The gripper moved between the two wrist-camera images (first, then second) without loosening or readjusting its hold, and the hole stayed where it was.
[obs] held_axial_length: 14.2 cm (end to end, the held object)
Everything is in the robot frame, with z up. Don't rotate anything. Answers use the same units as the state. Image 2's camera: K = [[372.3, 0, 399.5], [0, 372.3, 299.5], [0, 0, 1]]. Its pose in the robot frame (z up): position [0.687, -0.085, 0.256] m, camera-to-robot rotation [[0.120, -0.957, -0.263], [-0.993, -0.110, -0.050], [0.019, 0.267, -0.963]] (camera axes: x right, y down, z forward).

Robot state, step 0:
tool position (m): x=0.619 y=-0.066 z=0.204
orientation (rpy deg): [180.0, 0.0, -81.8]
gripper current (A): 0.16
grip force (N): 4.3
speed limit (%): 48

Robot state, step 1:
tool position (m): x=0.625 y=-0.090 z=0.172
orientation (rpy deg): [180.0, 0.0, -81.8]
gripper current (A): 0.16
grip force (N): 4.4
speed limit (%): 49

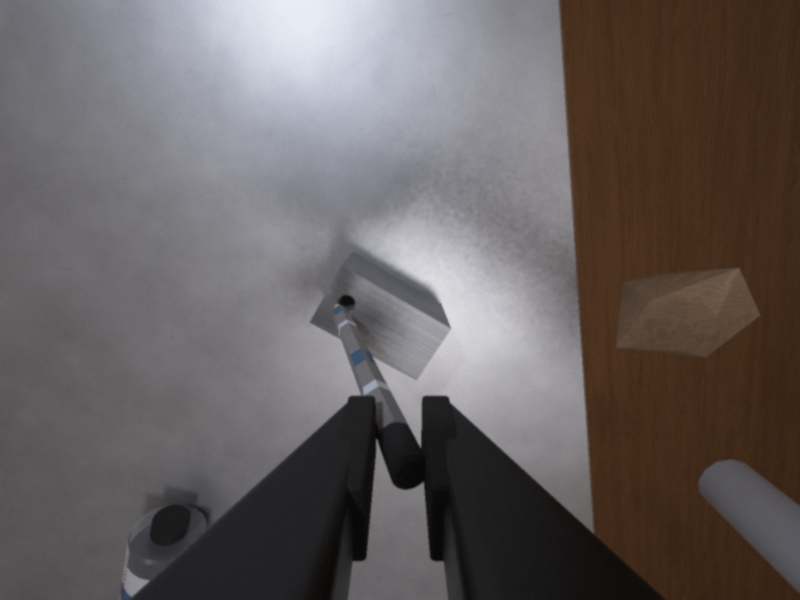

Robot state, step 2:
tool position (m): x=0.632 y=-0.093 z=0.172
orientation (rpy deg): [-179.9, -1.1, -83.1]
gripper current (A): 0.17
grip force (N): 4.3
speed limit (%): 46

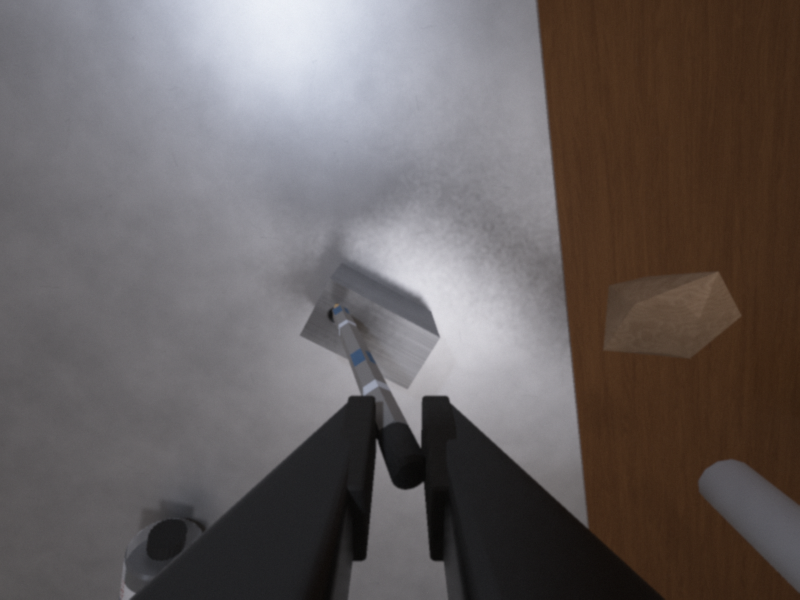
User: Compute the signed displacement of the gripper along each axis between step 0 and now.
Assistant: x=0.013 y=-0.027 z=-0.032

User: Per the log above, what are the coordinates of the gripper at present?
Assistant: x=0.632 y=-0.093 z=0.172

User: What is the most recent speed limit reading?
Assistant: 46%

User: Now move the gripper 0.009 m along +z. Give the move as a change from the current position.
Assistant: x=0.000 y=0.000 z=0.009
